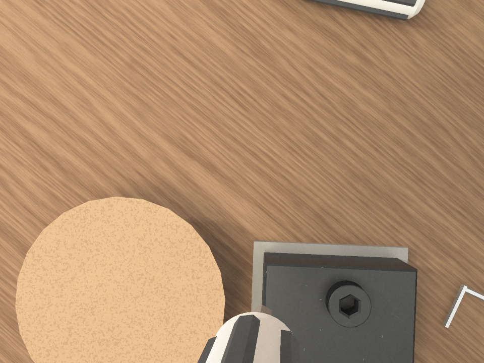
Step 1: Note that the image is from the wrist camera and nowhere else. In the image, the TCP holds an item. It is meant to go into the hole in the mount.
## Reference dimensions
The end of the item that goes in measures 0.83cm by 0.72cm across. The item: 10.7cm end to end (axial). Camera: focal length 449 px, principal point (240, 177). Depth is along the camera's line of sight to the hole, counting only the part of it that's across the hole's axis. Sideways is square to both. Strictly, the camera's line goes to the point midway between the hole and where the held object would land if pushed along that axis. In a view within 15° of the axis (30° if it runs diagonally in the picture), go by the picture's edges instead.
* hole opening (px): (350, 306)
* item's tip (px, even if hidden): (262, 315)
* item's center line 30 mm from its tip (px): (256, 346)
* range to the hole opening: 21.6 cm
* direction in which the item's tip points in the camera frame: [0.10, 0.00, 1.00]
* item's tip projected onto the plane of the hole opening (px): (260, 288)
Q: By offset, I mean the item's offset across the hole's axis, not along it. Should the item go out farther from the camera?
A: Yes
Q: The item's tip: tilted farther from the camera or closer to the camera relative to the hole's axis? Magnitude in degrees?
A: farther, 1.5°
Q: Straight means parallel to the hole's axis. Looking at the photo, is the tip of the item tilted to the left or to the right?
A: To the right.
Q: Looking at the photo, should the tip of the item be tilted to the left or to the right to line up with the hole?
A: To the left.
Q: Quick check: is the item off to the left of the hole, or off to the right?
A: It's off to the left.
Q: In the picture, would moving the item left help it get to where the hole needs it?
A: No
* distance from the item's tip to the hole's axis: 41 mm
